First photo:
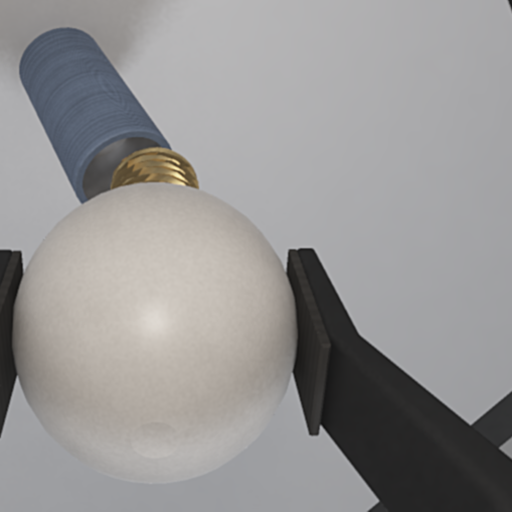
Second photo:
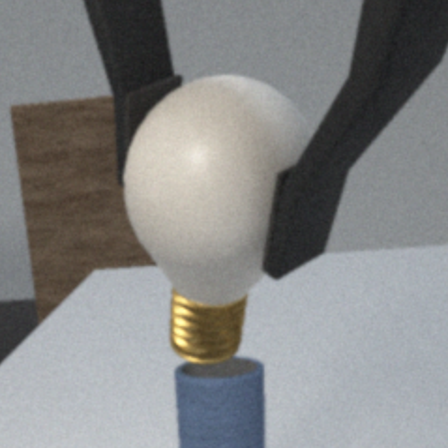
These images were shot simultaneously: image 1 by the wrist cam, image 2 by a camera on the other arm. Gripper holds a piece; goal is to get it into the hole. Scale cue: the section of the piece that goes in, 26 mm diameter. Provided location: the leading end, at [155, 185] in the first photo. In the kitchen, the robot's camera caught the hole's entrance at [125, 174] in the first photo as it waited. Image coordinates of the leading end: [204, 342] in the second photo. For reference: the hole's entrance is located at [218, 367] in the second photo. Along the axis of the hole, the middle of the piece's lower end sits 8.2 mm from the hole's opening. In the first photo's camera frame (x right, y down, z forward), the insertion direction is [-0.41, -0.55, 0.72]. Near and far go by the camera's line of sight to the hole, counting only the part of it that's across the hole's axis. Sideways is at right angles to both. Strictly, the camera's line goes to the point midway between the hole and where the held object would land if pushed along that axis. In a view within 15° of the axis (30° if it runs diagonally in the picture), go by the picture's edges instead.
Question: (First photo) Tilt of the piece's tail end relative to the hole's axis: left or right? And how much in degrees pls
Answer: left, 15°
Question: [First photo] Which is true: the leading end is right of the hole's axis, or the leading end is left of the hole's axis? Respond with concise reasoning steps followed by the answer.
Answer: Leading end at [155, 185], hole at [125, 174]
Gap along the axis ≈ 8.2 mm
Pushed straight in, it lands at [144, 168]
Its miss has a component of 19.1 px right
Scale that way ≈ 3.34 px/mm
Offset = 19.1 / 3.34 = 5.7 mm
Answer: right
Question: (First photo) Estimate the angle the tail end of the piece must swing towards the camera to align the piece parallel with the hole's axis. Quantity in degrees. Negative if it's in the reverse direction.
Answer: -23
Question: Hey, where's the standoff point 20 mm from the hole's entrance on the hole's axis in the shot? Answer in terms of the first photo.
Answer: [152, 218]
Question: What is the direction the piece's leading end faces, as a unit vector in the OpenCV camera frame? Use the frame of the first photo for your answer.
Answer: [-0.02, -0.39, 0.92]
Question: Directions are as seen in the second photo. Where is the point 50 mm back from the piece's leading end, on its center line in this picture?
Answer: [217, 214]
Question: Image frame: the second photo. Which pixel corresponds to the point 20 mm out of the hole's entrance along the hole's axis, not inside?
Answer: [216, 310]
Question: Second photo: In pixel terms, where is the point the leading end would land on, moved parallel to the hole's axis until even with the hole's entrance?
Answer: [205, 365]
